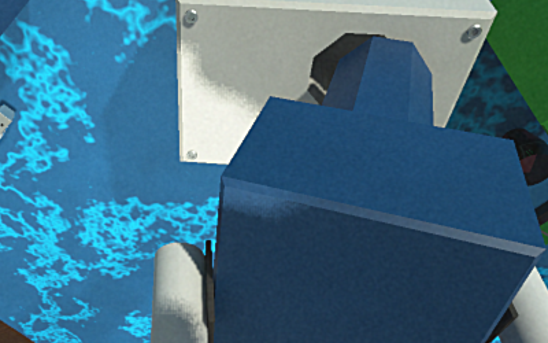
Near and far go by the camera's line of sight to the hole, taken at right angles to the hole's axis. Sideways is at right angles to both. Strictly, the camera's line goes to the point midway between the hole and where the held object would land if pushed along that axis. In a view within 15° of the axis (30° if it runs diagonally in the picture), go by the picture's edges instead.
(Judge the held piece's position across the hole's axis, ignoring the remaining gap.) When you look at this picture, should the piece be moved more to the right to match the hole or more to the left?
left

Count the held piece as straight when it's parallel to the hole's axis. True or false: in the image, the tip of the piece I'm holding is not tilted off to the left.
True

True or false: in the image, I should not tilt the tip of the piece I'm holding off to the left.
False

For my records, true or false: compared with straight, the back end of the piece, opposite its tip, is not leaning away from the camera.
True
